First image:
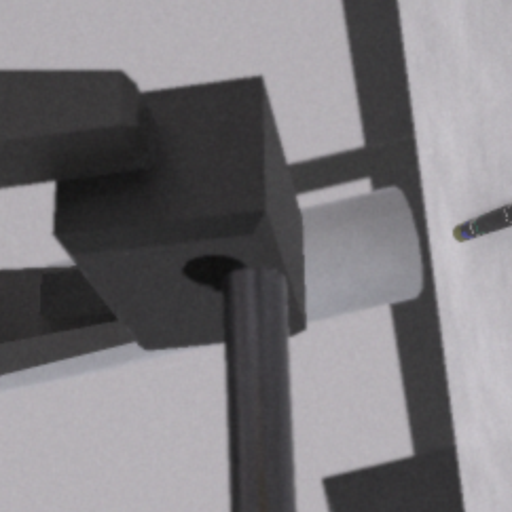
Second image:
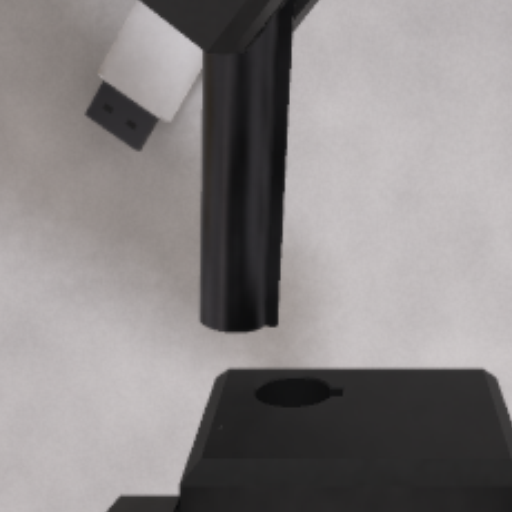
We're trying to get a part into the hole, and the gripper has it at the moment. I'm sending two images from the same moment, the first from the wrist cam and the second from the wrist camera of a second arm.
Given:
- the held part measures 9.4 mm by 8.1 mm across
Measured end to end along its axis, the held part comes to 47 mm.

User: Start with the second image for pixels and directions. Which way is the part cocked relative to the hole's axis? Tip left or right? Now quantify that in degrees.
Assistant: left, 4.8°
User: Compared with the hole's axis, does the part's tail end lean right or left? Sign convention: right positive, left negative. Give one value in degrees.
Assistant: 4.8
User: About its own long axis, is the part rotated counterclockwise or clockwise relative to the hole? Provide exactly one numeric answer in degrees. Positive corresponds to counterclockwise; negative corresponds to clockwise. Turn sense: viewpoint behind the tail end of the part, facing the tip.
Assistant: 2.0
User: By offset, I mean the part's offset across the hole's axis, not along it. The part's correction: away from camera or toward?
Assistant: Toward the camera.
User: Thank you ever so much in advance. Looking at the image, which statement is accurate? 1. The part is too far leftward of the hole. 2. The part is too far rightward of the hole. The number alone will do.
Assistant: 1
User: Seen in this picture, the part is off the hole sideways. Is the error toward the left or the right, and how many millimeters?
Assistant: Toward the left, 6.7 mm
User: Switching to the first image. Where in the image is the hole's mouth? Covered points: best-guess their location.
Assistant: [215, 272]
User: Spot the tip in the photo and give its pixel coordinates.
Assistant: [254, 280]
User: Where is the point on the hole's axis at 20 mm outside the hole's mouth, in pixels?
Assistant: [215, 407]
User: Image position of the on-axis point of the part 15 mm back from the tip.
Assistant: [258, 392]
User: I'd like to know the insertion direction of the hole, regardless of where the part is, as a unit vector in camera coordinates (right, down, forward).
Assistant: [-0.03, -0.96, 0.28]
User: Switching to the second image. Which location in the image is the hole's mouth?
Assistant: [293, 391]
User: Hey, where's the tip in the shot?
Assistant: [233, 321]
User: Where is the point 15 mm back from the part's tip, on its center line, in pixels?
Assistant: [236, 196]
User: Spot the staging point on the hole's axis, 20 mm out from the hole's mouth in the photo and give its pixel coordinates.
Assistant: [288, 220]
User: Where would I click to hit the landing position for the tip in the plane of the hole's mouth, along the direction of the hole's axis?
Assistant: [236, 368]
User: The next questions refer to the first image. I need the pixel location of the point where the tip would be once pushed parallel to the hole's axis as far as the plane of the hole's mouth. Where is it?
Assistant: [253, 238]
